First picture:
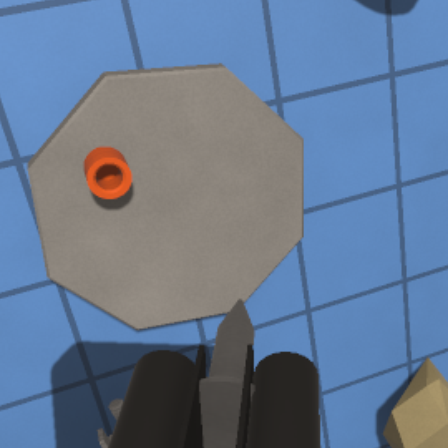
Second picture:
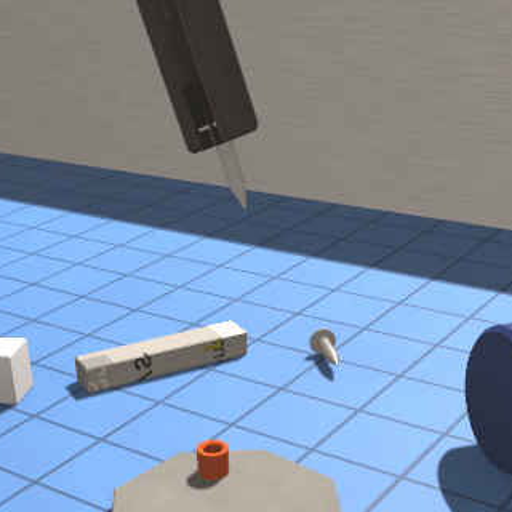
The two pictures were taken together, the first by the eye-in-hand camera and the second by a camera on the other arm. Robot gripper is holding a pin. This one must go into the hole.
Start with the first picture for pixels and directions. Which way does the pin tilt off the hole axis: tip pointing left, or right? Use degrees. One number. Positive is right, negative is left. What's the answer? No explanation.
21
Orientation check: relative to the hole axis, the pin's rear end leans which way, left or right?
left
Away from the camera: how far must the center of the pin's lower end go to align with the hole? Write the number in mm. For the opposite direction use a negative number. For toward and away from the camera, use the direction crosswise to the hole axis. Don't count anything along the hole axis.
3.9
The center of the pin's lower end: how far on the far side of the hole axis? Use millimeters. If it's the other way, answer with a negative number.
-3.9
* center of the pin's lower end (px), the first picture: (240, 301)
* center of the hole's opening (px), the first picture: (109, 178)
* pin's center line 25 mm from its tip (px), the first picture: (224, 412)
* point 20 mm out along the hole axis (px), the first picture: (119, 206)
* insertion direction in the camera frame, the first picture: [-0.35, -0.41, 0.84]
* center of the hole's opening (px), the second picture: (212, 447)
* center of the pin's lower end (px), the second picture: (245, 208)
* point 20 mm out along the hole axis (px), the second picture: (210, 397)
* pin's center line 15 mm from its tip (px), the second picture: (228, 159)
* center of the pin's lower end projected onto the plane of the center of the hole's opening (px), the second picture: (249, 449)
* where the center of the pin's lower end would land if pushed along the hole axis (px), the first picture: (148, 145)
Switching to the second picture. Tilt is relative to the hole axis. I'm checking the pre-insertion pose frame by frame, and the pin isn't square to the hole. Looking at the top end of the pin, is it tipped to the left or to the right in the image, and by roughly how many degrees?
To the left, about 17°
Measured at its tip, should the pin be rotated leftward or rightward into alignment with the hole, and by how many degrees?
Leftward, 17°
